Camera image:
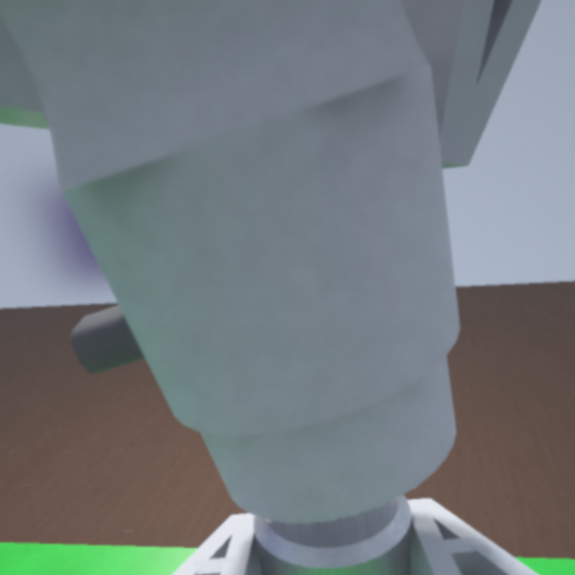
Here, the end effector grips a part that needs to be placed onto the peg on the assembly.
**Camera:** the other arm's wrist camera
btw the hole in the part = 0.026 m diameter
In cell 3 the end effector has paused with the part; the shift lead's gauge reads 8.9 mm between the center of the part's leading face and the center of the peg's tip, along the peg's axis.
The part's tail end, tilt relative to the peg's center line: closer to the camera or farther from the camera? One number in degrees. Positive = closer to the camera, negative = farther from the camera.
0
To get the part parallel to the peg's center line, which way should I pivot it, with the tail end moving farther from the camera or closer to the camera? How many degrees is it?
0°
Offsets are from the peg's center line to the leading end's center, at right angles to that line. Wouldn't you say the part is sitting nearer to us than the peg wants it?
No
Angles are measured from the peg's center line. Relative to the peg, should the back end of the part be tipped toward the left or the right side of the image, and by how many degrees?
Toward the right side, 11 degrees
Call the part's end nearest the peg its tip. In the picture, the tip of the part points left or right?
right
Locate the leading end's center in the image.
(337, 446)
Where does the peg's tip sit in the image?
(330, 503)
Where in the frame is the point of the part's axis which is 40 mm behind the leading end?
(240, 123)
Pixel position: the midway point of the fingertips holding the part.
(250, 146)
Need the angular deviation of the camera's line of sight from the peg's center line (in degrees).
53°
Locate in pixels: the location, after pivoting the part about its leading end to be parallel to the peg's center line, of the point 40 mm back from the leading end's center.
(313, 107)
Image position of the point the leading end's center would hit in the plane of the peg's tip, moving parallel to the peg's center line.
(340, 495)
